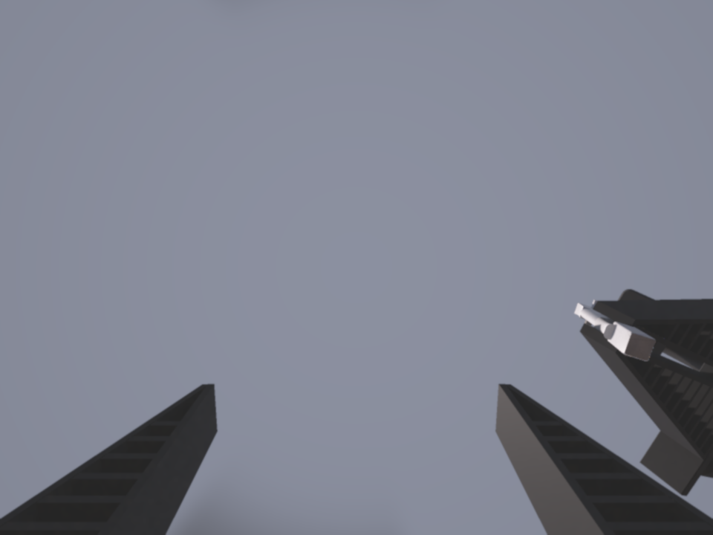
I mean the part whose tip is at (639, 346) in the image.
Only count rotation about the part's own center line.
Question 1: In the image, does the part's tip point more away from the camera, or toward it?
toward
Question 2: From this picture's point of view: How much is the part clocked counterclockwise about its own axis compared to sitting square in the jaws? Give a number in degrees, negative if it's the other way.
+10
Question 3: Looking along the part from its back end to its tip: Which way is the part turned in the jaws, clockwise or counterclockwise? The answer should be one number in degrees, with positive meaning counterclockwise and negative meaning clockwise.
-10
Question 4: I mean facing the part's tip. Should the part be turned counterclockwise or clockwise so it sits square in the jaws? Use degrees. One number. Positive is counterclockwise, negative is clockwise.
-10
